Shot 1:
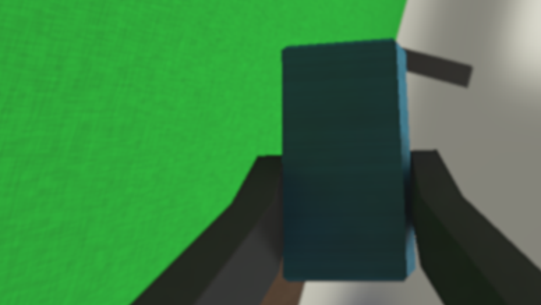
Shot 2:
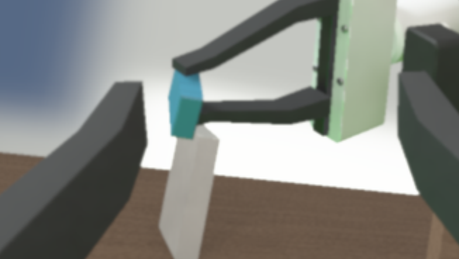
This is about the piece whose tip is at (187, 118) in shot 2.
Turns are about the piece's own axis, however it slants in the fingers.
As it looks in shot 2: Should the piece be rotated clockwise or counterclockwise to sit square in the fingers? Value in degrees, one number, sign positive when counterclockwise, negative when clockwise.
+12

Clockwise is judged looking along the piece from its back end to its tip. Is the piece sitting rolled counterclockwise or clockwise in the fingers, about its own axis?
counterclockwise
